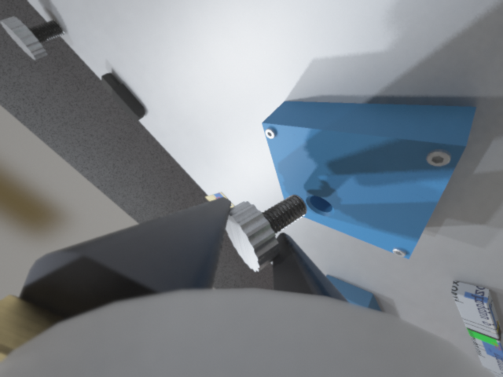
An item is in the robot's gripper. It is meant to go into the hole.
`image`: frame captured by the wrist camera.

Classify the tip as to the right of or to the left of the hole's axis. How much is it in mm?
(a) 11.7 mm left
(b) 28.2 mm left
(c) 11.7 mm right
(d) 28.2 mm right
a
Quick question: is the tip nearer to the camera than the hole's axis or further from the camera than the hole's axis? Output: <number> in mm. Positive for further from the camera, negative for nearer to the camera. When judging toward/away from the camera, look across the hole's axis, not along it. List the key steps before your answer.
Tip at [298, 204], hole at [319, 206]
Gap along the axis ≈ 9.3 mm
Pushed straight in, it lands at [305, 194]
Its miss has a component of 2.6 px nearer to the camera
Scale that way ≈ 0.79 px/mm
Offset = 2.6 / 0.79 = 3.3 mm
So: -3.3
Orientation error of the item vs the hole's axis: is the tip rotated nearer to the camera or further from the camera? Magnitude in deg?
Further, 6 deg
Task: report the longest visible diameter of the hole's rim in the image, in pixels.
25 px
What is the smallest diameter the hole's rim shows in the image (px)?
13 px
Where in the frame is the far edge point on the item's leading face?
[295, 209]
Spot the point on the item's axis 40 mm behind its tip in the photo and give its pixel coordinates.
[249, 235]
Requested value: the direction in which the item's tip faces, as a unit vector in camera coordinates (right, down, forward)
[0.82, -0.42, 0.39]
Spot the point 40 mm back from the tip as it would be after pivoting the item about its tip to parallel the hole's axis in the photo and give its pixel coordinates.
[264, 253]
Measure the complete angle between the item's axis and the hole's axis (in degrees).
20 deg
